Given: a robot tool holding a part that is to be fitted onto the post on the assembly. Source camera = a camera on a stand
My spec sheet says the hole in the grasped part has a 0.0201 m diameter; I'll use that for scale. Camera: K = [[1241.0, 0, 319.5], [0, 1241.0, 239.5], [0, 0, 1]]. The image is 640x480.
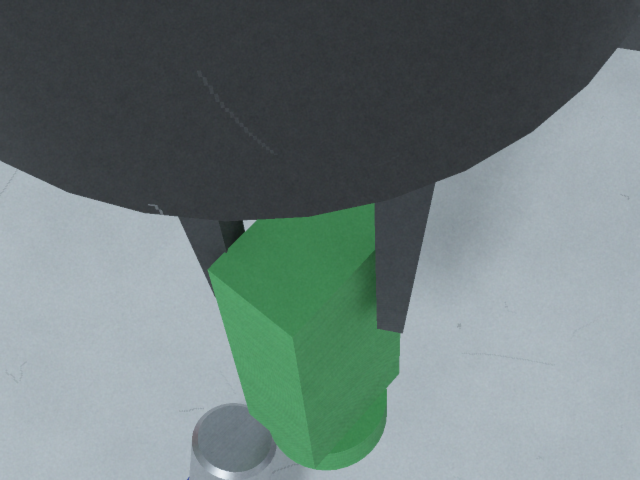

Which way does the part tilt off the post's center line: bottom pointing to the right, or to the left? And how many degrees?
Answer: 8° right

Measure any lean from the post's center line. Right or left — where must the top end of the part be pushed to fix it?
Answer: It must be pushed to the right.
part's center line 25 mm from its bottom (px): (321, 369)
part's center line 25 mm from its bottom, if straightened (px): (342, 352)
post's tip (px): (234, 438)
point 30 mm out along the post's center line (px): (243, 369)
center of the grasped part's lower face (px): (327, 412)

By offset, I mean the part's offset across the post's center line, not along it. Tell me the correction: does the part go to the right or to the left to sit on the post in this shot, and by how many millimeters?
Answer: To the left, 18.4 millimeters
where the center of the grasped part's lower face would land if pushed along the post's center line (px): (320, 439)

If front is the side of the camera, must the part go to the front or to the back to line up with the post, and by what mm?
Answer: To the front, 3.4 mm.

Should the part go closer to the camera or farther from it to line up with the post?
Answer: Closer
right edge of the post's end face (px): (271, 445)
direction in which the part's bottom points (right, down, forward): [0.05, 0.46, 0.89]

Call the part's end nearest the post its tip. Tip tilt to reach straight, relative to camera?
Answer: 10° toward the camera.

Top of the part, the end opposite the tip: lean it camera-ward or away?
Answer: Away
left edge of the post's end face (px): (198, 431)
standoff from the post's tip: 12.8 mm
